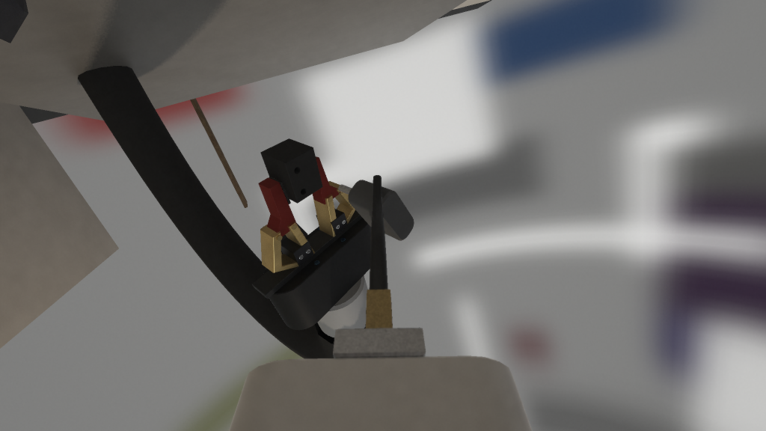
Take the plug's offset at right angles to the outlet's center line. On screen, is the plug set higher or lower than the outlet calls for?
higher
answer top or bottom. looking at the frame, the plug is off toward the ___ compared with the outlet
top
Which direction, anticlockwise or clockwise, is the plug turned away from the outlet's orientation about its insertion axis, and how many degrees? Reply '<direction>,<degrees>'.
anticlockwise,24
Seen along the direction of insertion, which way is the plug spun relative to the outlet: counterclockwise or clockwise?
It's spun counterclockwise.
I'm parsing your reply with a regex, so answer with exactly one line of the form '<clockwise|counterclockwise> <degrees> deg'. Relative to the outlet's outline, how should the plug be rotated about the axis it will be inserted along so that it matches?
clockwise 24 deg
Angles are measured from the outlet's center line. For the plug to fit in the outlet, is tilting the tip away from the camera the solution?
No
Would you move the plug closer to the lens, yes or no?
No
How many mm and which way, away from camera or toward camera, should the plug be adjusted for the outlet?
5.1 mm away from the camera.
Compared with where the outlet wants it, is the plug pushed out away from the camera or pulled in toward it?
Pulled in
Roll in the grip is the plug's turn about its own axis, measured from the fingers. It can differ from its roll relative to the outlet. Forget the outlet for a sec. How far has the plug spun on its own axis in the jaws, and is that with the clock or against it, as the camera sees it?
29 degrees against the clock
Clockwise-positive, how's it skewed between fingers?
-29°
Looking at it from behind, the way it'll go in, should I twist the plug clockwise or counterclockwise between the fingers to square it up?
clockwise
